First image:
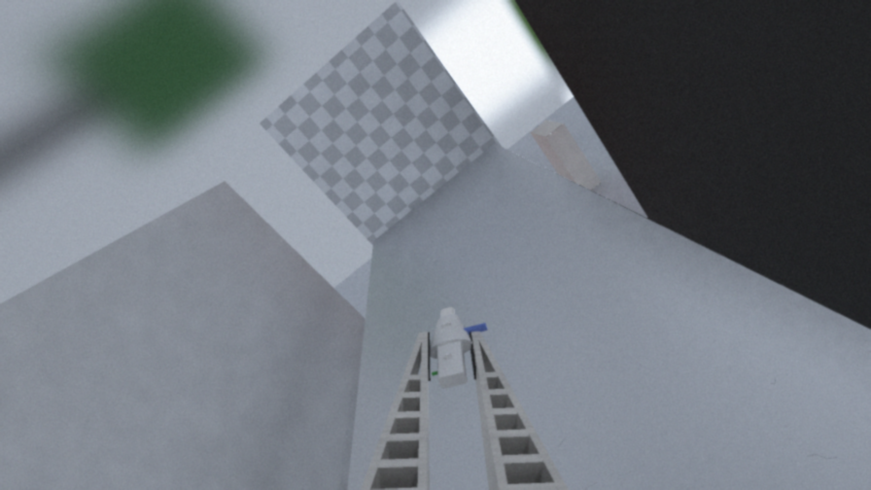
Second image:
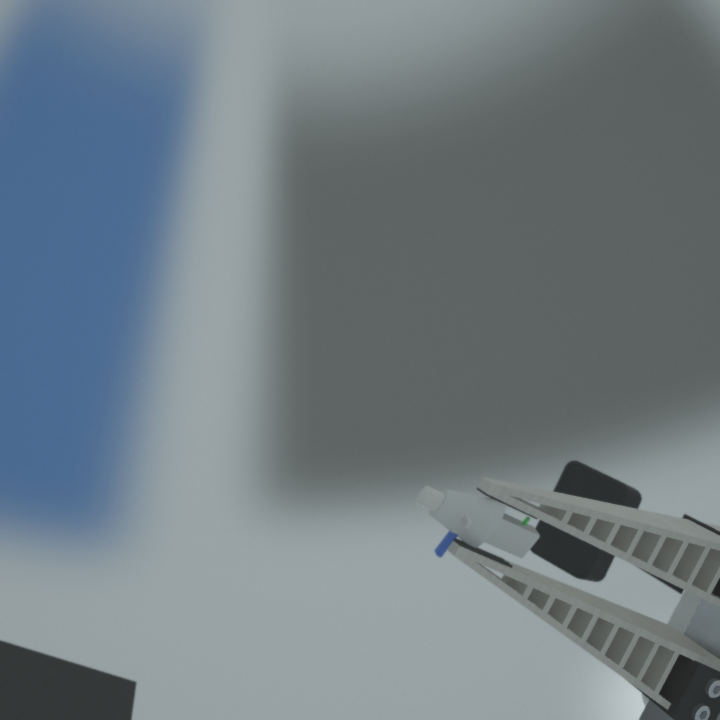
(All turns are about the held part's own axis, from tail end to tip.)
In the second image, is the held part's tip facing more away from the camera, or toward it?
toward

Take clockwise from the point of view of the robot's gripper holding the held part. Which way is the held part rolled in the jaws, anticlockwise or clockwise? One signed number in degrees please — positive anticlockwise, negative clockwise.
15

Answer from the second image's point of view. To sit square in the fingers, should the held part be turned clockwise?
no
